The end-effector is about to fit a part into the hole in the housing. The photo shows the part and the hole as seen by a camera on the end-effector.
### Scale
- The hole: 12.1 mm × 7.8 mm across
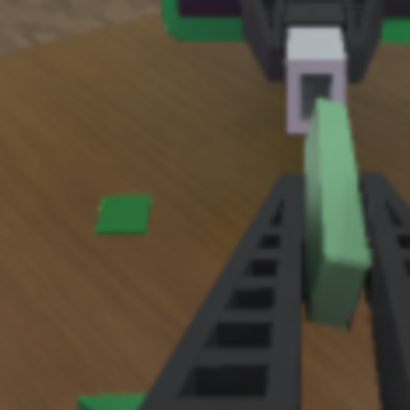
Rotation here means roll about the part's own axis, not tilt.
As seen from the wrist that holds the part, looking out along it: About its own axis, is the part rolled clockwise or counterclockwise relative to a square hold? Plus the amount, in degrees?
15 degrees clockwise

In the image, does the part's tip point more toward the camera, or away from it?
away
